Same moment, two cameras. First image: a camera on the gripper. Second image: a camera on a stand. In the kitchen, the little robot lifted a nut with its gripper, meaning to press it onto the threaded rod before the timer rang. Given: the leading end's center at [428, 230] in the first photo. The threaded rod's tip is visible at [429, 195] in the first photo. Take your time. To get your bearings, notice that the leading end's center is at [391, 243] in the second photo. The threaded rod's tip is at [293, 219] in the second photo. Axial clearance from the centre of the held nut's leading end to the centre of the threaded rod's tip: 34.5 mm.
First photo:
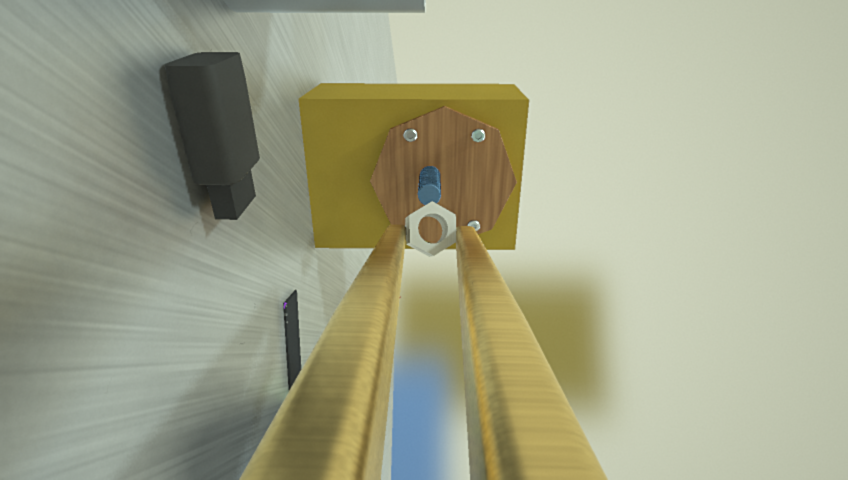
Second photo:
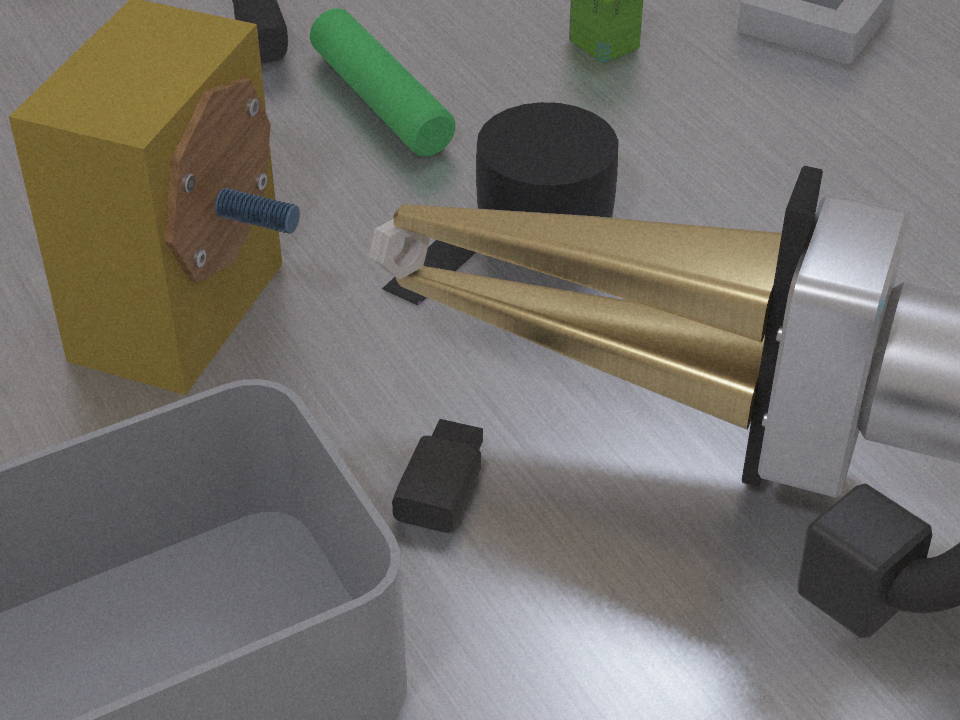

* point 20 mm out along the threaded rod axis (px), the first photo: [428, 214]
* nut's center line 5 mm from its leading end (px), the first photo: [431, 229]
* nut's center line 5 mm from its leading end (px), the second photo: [400, 248]
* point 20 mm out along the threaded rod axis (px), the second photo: [349, 233]
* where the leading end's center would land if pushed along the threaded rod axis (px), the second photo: [293, 219]
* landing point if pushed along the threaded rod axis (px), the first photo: [429, 195]
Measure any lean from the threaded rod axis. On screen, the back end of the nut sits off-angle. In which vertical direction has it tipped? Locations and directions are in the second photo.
Down
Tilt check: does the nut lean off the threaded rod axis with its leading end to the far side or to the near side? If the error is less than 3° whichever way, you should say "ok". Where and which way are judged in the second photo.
far side
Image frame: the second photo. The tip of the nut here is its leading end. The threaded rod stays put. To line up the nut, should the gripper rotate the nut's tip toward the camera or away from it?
Rotate the tip 31° toward the camera.
